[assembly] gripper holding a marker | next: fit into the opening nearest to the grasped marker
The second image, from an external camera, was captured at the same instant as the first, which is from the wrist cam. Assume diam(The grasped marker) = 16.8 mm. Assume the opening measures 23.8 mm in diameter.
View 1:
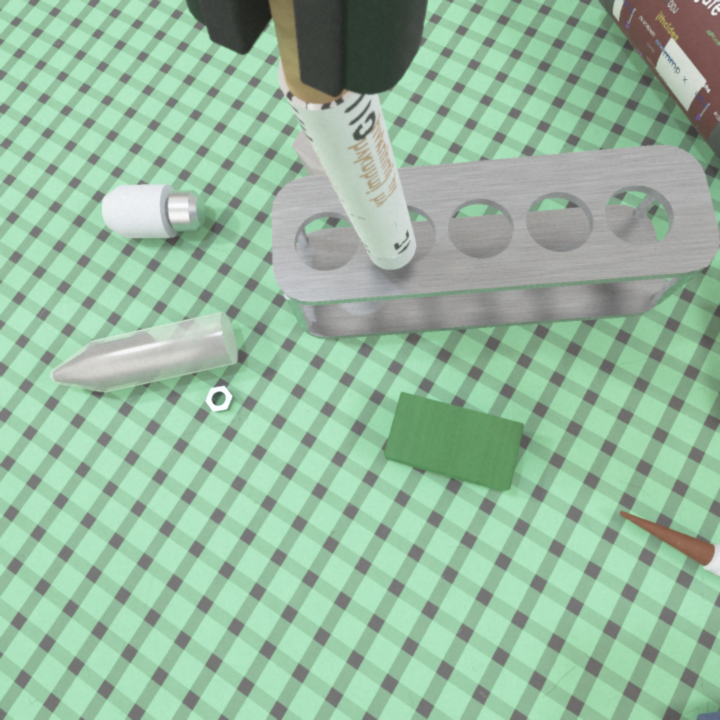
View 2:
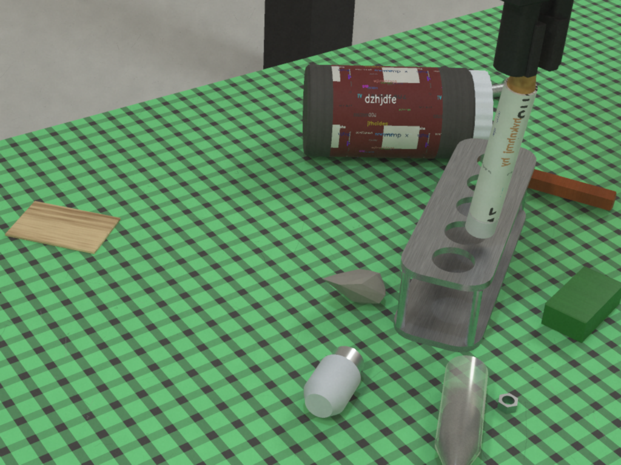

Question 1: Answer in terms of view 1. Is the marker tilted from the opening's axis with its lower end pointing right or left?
right

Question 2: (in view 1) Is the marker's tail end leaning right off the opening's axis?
no

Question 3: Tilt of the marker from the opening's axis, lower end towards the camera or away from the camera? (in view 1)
away

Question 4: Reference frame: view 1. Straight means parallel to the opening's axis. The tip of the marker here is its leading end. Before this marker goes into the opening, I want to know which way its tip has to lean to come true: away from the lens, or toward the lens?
Toward the lens

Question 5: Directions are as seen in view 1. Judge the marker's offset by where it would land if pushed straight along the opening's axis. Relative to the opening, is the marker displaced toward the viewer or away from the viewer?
Toward the viewer
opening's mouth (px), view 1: [403, 234]
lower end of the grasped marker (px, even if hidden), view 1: [392, 247]
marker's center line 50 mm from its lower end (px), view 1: [367, 184]
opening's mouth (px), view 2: [465, 232]
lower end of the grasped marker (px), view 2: [479, 229]
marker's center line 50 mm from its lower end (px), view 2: [499, 160]
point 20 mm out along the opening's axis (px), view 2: [469, 203]
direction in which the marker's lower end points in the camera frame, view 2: [-0.10, 0.72, 0.68]
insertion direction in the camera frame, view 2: [-0.05, 0.82, 0.57]
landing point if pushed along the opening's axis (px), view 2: [477, 240]
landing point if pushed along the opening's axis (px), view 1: [392, 256]
